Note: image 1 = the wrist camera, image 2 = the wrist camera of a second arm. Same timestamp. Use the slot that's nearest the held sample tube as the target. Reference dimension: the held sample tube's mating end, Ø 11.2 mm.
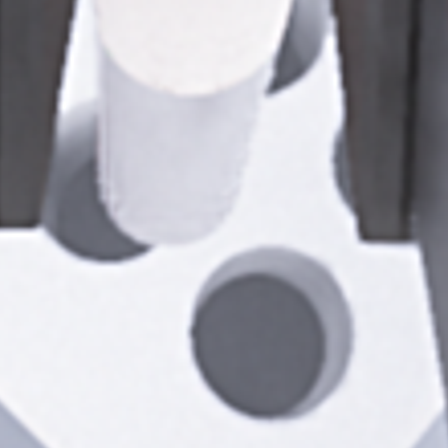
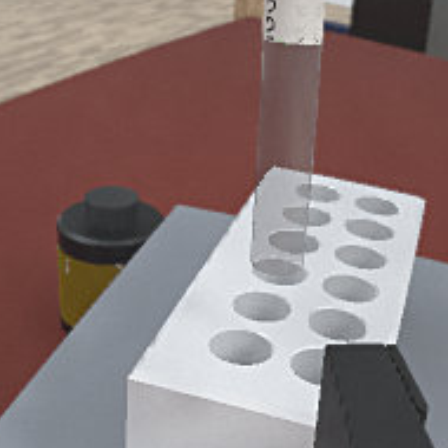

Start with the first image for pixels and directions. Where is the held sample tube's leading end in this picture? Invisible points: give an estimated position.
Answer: (170, 175)
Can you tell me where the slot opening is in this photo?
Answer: (109, 178)
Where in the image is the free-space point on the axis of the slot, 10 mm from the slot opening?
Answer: (104, 166)
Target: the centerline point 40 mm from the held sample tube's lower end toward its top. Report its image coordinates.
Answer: (185, 32)
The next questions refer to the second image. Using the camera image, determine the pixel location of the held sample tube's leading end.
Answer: (276, 267)
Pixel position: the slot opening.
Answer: (241, 345)
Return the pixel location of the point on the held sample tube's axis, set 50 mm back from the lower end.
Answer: (293, 28)
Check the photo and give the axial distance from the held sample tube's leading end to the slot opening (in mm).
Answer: 19.8 mm
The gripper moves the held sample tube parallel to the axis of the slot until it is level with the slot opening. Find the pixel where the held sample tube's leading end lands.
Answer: (266, 345)
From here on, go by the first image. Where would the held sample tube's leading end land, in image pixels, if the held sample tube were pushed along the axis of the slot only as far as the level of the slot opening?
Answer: (172, 198)
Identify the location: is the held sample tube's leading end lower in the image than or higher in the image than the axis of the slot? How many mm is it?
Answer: Lower, 1.7 mm
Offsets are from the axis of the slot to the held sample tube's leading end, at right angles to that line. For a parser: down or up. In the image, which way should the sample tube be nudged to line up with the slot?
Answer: up
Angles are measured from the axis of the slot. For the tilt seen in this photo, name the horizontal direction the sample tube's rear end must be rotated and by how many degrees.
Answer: Left, 2°
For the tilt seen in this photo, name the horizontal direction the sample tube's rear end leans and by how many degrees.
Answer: Right, 2°
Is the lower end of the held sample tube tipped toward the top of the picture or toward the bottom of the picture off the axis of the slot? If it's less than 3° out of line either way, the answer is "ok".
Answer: Down
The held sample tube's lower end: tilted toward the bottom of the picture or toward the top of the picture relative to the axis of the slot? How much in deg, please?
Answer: Down, 7°
